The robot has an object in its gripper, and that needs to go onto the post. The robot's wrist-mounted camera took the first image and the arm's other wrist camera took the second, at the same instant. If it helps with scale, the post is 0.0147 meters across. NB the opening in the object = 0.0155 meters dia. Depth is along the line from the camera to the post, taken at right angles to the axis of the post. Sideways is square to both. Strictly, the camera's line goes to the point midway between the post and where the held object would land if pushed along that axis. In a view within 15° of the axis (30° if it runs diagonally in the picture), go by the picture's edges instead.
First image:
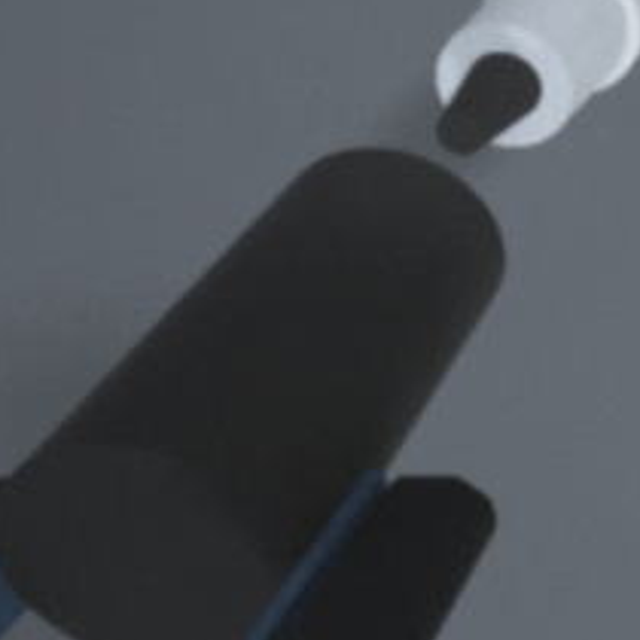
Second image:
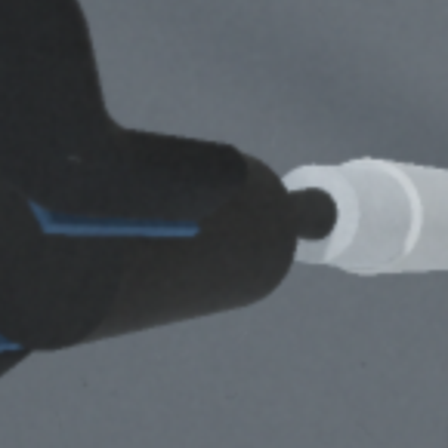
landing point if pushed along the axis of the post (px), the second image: (284, 230)
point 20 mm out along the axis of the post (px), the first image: (359, 242)
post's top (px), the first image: (460, 133)
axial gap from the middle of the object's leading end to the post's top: 14.8 mm
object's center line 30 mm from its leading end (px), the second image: (70, 245)

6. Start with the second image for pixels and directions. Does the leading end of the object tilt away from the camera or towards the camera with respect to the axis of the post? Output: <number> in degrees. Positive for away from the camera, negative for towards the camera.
2

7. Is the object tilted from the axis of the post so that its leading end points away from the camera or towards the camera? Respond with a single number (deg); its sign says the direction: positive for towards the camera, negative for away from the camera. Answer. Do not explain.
-2
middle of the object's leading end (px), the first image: (395, 241)

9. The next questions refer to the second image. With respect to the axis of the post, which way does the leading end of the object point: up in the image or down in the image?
up

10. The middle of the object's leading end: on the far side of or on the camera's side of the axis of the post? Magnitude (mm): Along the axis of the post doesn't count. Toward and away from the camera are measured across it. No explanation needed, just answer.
camera's side, 1.7 mm

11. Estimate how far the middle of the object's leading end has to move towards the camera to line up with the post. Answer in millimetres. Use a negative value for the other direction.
-1.7
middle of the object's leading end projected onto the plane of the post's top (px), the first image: (465, 161)
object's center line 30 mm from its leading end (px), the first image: (191, 503)
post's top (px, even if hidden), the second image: (273, 212)
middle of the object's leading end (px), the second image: (225, 229)
